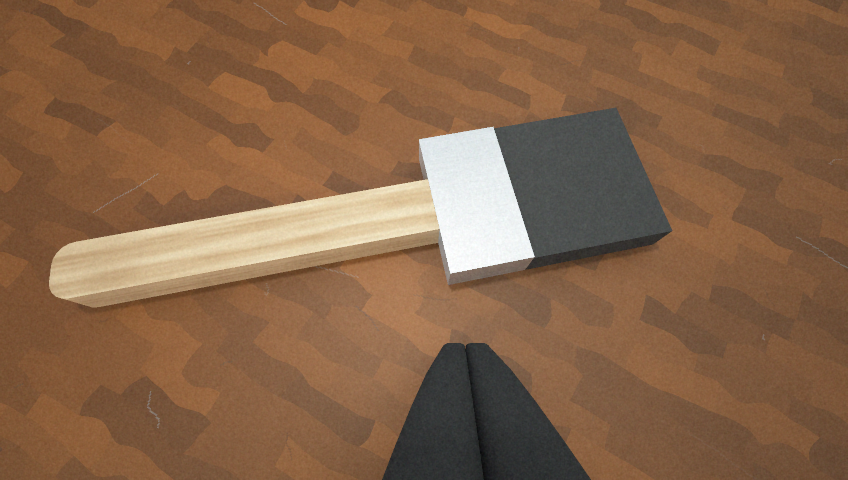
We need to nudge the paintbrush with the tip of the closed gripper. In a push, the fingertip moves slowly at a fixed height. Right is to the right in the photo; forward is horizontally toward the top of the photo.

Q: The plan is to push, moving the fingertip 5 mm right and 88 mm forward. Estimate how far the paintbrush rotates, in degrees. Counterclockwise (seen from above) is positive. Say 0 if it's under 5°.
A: 31

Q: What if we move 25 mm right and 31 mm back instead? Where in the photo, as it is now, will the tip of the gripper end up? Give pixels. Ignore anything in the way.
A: (561, 471)
